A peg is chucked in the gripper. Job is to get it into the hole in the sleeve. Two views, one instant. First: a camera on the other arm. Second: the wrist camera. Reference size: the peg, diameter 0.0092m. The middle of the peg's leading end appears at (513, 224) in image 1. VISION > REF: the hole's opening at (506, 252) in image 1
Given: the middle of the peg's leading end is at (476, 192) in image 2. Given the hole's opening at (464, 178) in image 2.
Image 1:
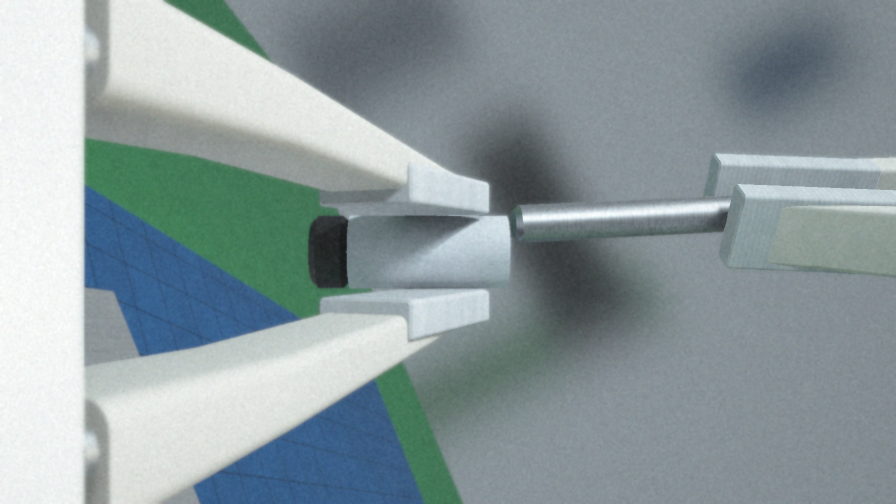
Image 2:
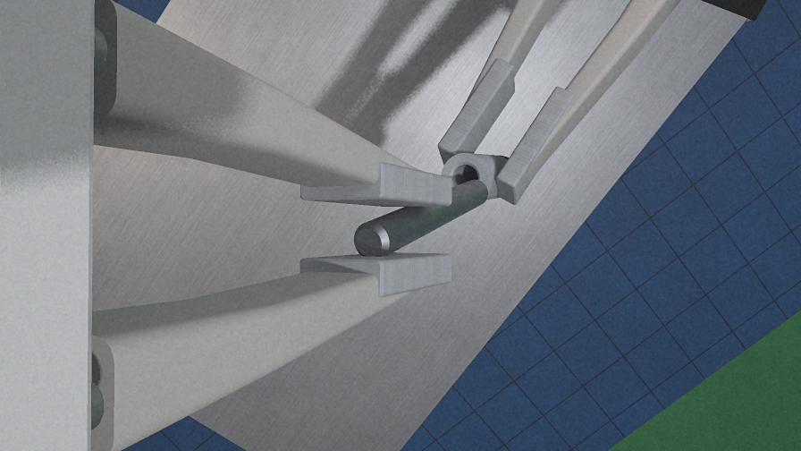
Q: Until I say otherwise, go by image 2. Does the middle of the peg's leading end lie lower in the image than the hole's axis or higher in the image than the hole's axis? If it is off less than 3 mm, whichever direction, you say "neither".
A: Lower
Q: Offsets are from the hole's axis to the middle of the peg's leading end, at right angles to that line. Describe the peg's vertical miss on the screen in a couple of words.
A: Too far down
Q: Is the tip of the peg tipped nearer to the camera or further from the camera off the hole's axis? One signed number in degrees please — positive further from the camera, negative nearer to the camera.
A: 0
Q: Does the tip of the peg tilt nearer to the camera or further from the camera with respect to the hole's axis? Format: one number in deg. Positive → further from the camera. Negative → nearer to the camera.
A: 0
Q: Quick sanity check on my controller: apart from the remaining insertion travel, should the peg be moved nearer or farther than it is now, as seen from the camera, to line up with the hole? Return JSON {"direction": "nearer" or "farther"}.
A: {"direction": "farther"}
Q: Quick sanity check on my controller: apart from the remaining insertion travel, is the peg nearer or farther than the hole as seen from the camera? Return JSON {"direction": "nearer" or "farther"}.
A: {"direction": "nearer"}
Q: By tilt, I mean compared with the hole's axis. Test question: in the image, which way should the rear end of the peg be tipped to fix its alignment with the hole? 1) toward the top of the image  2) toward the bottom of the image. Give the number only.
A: 1
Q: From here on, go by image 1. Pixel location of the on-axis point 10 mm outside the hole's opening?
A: (547, 252)
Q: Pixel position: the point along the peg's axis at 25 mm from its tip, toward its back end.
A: (612, 219)
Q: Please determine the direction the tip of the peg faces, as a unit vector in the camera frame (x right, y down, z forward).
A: [-0.99, 0.05, -0.13]
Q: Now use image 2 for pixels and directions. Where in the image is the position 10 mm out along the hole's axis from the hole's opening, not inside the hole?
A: (454, 178)
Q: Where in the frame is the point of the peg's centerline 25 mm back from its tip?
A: (451, 203)
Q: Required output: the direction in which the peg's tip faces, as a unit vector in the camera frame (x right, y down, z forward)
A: [0.41, -0.19, 0.89]
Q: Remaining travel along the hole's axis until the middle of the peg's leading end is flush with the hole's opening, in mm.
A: 2.1 mm
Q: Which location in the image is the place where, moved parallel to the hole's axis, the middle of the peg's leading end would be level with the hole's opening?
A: (478, 192)
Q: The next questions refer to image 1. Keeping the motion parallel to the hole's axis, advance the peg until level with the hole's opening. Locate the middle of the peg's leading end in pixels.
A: (505, 224)
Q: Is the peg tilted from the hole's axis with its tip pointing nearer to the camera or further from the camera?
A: Nearer
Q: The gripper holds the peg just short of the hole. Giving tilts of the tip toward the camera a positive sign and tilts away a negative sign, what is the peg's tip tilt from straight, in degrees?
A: +5°
